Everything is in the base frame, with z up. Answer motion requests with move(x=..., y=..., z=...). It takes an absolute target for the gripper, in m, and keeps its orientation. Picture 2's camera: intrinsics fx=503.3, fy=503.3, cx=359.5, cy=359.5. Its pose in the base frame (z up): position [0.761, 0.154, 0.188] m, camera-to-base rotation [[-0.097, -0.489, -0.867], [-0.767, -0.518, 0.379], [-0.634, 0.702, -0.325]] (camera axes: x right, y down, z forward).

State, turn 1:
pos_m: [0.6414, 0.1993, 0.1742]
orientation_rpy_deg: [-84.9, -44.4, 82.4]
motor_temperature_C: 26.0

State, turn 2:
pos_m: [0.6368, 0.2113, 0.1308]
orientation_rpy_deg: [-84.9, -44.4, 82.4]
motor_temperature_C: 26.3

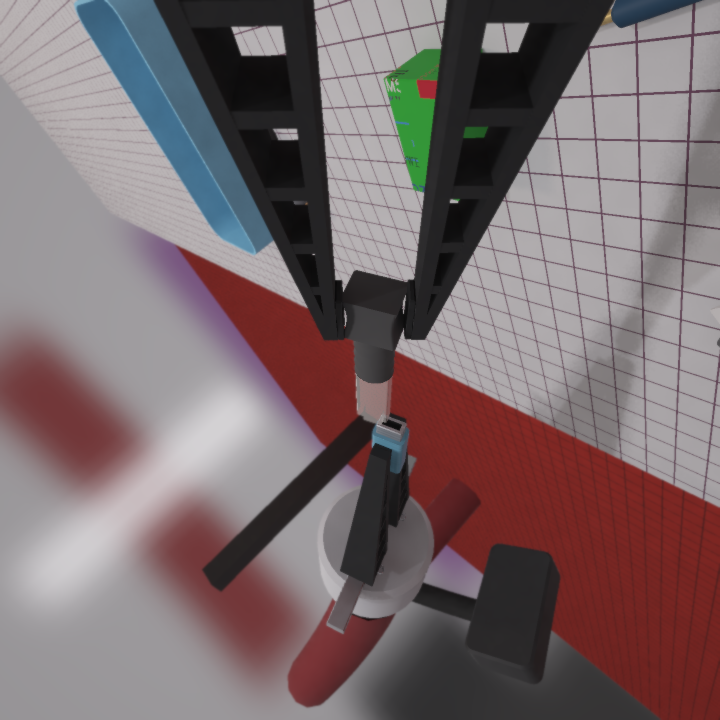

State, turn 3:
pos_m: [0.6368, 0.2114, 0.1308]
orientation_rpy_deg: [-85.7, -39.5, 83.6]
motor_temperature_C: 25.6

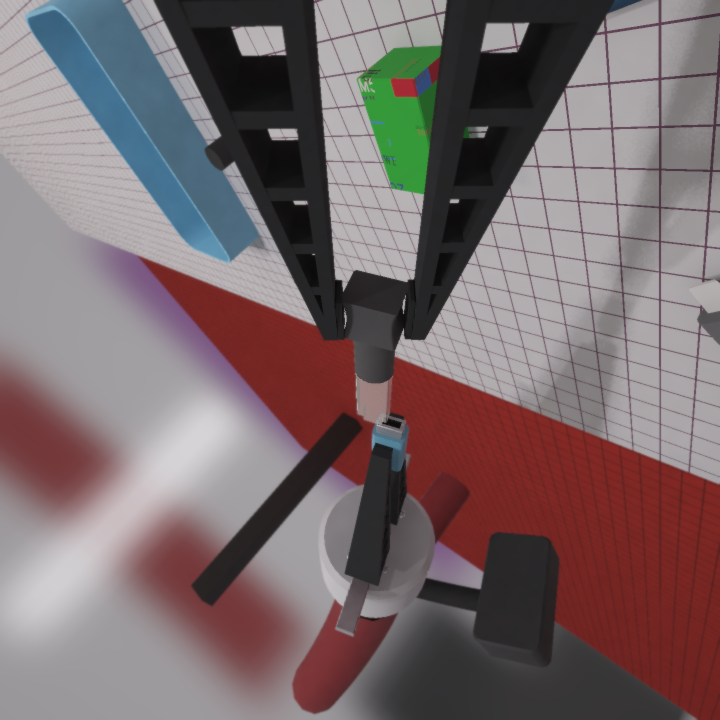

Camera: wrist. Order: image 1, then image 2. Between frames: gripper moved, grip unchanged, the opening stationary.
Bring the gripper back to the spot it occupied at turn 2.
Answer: move(x=0.6368, y=0.2113, z=0.1308)

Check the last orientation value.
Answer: [-85.7, -39.5, 83.6]

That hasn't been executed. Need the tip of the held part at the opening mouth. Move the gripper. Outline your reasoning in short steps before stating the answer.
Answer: Now at [0.6368, 0.2114, 0.1308]
Move by [-0.0051, -0.0047, -0.0048]
x: 0.6368 - 0.0051 = 0.6317
y: 0.2114 - 0.0047 = 0.2067
z: 0.1308 - 0.0048 = 0.1260
Final answer: move(x=0.6317, y=0.2067, z=0.1260)
